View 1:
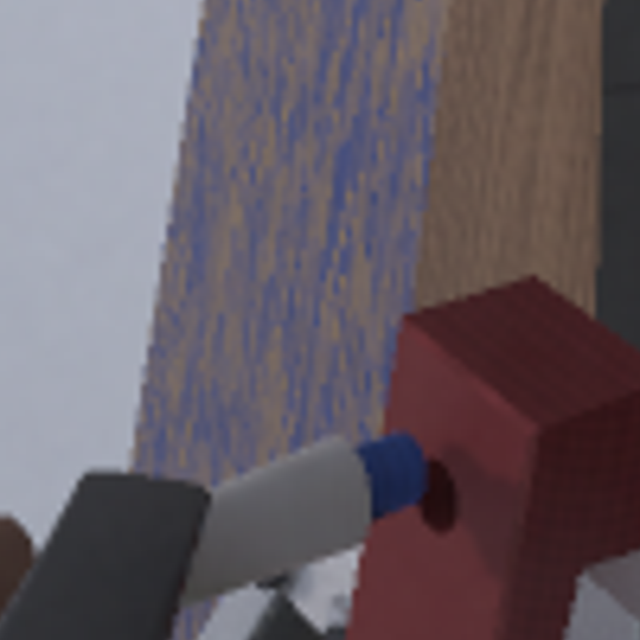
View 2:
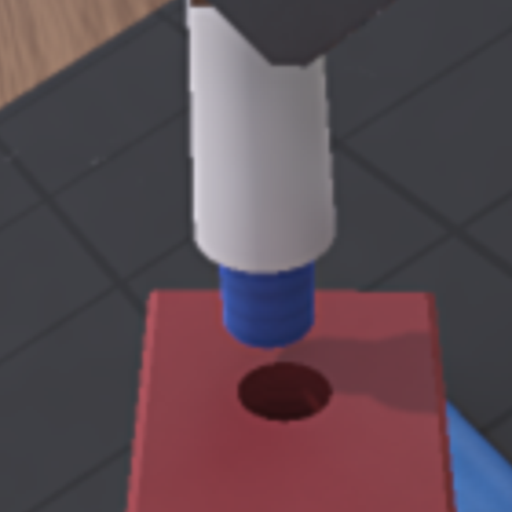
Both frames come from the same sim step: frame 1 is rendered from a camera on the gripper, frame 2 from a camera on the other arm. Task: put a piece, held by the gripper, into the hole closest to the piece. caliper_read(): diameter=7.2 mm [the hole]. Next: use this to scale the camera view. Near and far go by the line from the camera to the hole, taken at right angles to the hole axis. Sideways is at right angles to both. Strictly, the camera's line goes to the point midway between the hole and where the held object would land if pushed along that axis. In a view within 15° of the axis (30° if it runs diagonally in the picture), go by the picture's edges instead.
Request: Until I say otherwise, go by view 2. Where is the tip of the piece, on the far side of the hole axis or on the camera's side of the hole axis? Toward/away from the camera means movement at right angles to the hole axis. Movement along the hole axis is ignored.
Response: Far side
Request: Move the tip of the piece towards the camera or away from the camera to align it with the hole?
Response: Towards
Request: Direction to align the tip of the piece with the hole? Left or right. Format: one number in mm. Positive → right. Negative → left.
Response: 1.1
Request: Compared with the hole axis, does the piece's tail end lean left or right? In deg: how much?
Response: 2° left
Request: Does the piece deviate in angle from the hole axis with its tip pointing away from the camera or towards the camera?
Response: Away
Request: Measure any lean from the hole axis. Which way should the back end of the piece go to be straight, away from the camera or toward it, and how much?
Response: Away from the camera, 2 degrees.
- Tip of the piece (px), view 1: [407, 466]
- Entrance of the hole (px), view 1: [436, 496]
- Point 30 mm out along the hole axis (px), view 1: [188, 596]
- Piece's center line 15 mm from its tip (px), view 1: [285, 514]
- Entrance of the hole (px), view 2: [284, 391]
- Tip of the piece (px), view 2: [269, 321]
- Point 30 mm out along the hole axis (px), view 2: [283, 18]
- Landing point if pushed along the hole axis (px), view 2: [270, 361]
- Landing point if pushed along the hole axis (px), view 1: [435, 455]
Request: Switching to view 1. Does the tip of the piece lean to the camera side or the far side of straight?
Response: It leans to the camera side, by 3°.
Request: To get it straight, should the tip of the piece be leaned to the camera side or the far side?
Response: Lean it 3° to the far side.
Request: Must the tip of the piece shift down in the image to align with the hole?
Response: Yes
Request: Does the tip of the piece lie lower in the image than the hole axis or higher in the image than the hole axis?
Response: Higher
